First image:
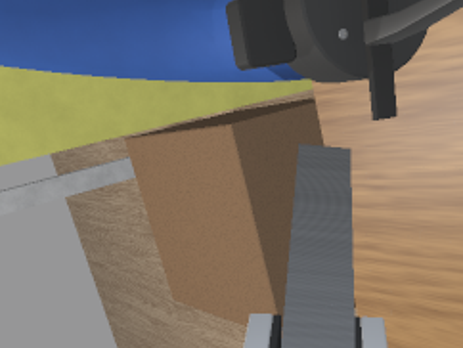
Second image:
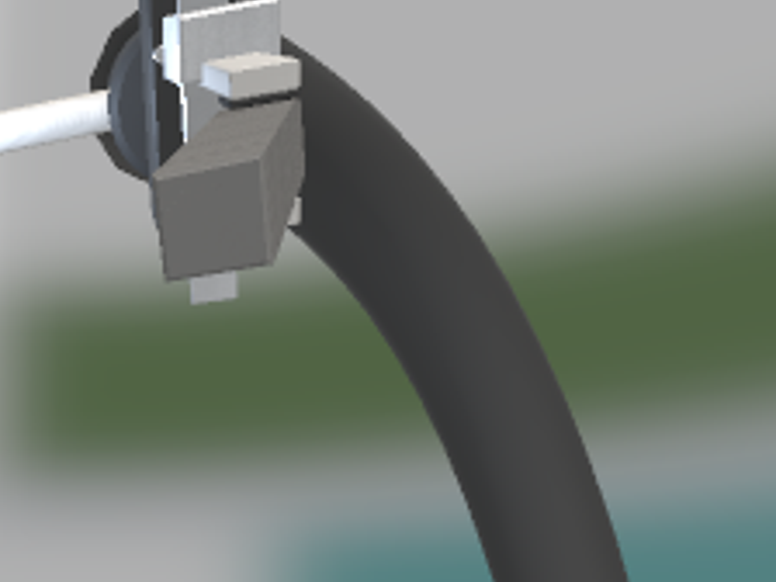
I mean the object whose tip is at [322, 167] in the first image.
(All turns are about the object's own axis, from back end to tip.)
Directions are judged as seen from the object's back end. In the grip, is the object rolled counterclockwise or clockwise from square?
Clockwise
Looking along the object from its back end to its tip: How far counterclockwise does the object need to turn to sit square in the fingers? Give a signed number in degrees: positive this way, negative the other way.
4
